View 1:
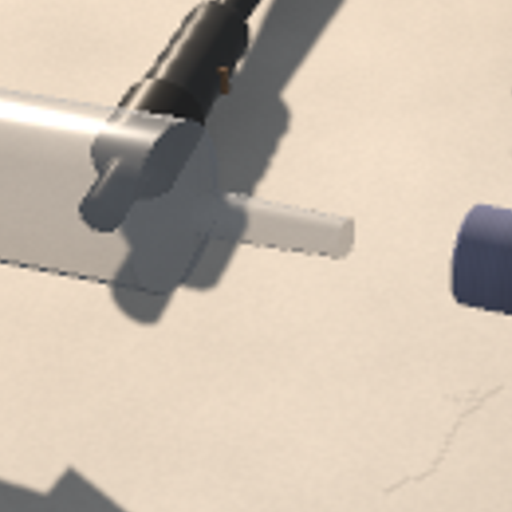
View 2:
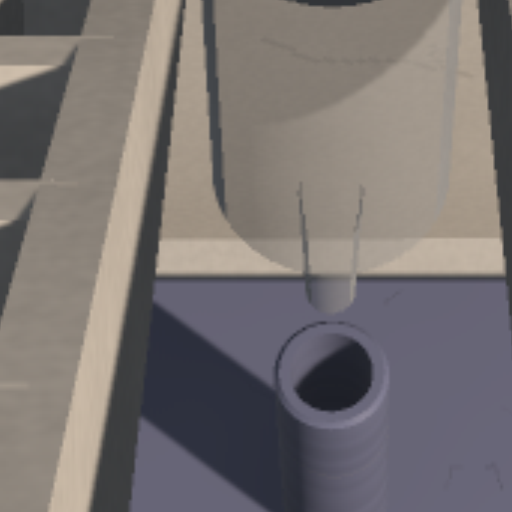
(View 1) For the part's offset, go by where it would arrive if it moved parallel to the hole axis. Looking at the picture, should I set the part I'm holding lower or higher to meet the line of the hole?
higher
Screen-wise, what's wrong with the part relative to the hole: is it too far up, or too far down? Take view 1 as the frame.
It's too far down on the screen.
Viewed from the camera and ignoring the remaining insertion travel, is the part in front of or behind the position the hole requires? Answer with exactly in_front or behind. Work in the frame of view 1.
behind
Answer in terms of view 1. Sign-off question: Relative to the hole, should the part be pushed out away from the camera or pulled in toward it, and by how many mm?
In toward the camera, 0.8 mm
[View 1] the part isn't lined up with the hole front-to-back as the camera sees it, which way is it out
back, away from the camera
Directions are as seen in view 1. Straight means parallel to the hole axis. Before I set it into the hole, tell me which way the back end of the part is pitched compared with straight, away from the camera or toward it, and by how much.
Away from the camera by 2.1°
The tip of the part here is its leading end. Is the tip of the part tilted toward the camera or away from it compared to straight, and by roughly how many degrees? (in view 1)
Toward the camera, 2.1°
